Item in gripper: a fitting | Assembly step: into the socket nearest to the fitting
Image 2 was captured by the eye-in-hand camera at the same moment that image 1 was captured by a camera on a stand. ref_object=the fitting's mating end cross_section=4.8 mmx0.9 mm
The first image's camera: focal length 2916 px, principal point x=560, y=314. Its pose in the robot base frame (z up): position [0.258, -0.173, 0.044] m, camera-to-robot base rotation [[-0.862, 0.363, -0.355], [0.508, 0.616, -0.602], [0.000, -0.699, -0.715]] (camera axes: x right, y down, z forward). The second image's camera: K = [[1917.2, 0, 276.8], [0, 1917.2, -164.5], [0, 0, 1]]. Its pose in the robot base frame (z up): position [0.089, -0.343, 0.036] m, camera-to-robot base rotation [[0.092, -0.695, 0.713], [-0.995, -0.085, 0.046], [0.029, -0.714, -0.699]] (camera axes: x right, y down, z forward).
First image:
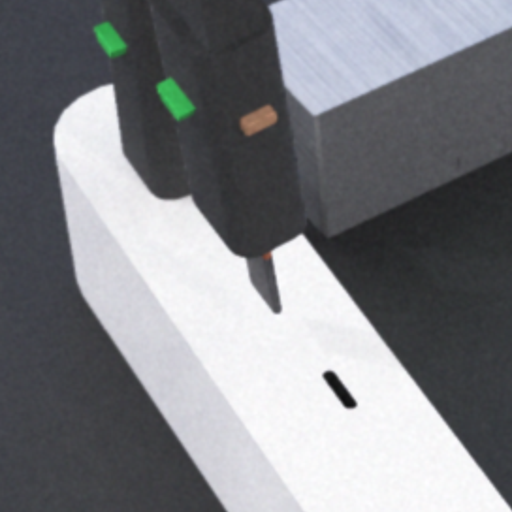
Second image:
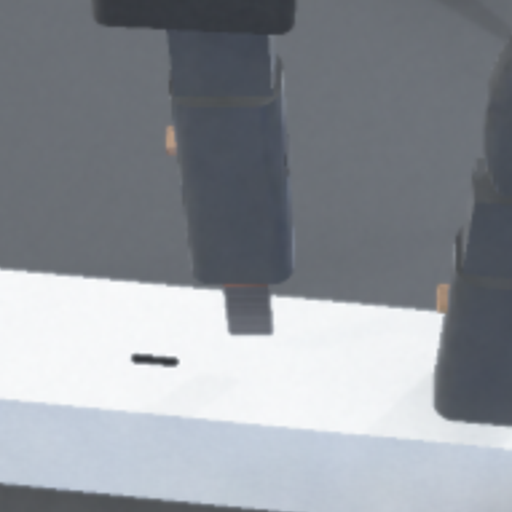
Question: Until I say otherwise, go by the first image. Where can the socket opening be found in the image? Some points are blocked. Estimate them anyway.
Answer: x=339, y=389
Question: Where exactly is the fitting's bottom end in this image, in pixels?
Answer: x=266, y=296
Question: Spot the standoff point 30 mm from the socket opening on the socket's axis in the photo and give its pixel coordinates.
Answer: x=318, y=125
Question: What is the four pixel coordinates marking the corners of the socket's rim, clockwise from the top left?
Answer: x=319, y=373, x=332, y=368, x=360, y=406, x=347, y=411
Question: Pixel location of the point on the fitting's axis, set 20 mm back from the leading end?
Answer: x=237, y=144
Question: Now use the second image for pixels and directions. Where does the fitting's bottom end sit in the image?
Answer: x=251, y=332
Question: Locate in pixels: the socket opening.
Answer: x=154, y=360
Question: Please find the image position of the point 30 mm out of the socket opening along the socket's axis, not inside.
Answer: x=149, y=185
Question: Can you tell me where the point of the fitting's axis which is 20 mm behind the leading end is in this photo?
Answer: x=237, y=199
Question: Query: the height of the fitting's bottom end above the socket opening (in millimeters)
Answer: 4 mm
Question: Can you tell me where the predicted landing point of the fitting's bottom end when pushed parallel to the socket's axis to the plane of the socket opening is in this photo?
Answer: x=250, y=353
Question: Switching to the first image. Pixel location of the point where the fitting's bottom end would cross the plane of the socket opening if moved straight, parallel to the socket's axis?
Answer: x=269, y=328
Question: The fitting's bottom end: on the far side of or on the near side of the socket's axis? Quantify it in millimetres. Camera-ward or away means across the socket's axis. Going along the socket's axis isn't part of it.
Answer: Far side, 8 mm
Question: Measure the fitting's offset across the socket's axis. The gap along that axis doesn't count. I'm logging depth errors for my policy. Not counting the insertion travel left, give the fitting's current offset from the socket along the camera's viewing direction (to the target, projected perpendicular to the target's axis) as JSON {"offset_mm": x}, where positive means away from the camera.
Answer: {"offset_mm": 8}
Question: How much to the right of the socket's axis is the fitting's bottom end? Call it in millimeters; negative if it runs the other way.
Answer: -5
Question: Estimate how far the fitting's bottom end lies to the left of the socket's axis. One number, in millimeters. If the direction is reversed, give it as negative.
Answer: 5
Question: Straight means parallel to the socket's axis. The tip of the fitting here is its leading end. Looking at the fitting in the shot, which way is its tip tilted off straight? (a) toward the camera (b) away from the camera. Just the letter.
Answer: b
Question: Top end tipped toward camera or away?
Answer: toward
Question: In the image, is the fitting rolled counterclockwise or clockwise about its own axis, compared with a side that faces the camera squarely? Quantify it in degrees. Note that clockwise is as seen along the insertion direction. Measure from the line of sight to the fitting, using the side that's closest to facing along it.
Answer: Counterclockwise, 21°
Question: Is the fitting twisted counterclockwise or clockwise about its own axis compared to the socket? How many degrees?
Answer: Counterclockwise, 3°
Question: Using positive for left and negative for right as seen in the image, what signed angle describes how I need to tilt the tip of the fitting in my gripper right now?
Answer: 3°
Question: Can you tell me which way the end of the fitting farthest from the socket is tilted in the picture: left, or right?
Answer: Left
